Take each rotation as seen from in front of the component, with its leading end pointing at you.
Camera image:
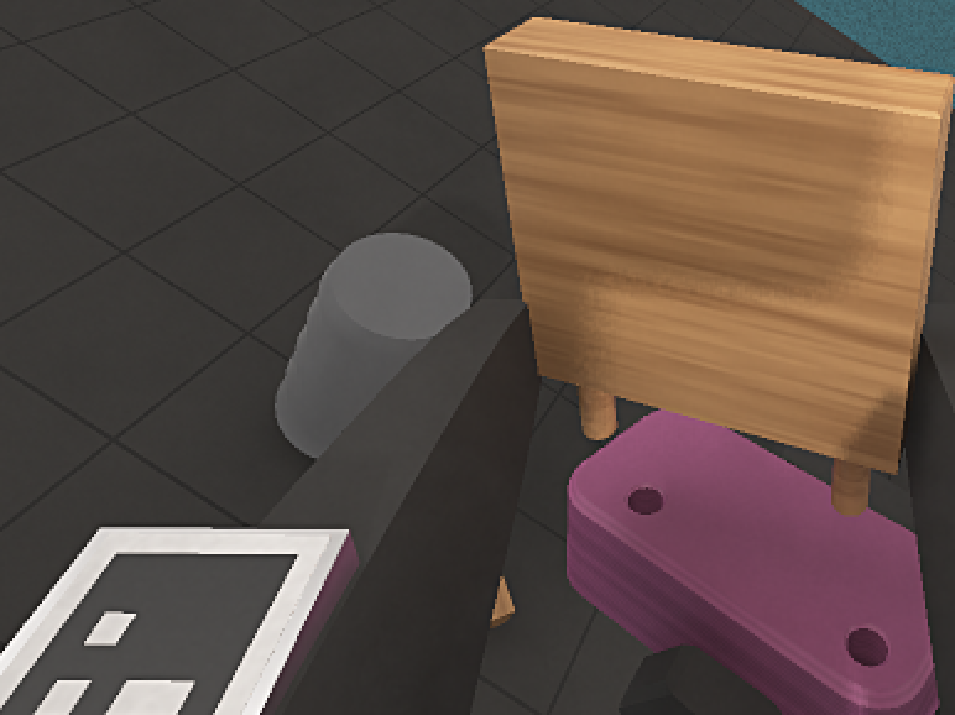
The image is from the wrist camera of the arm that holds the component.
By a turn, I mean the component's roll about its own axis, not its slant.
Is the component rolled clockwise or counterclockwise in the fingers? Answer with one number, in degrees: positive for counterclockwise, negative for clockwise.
19
